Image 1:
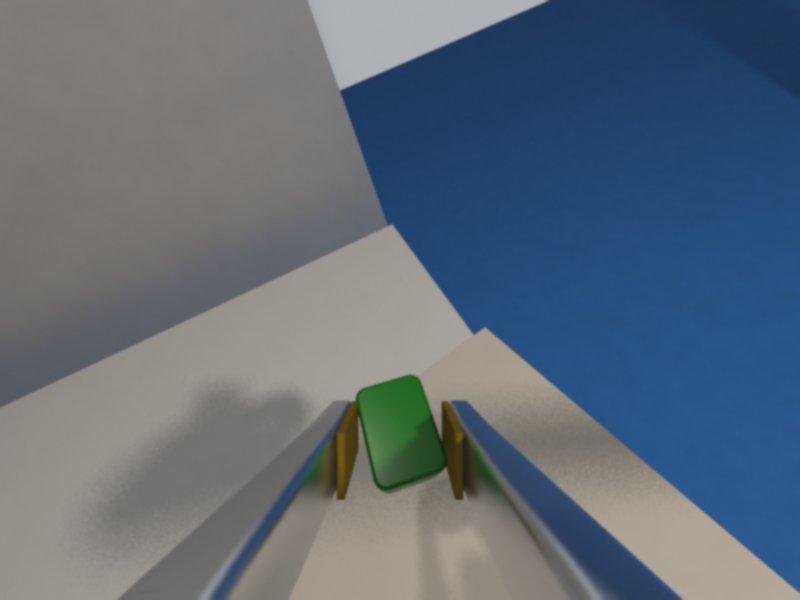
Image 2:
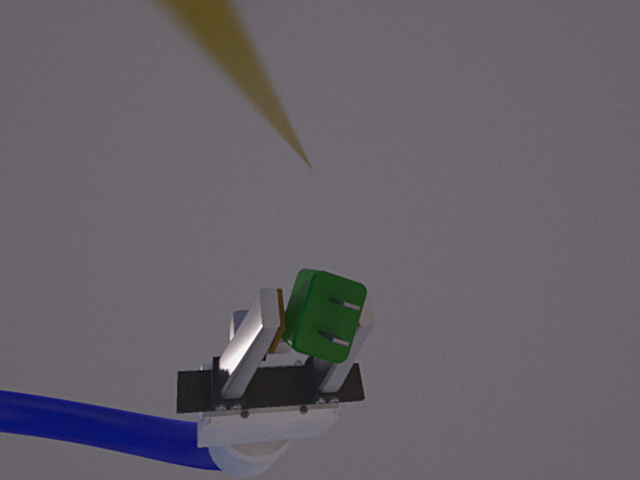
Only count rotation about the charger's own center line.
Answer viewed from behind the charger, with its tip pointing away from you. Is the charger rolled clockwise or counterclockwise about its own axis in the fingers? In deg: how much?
17° counterclockwise
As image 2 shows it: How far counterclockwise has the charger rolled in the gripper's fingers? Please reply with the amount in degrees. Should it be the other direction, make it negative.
-17
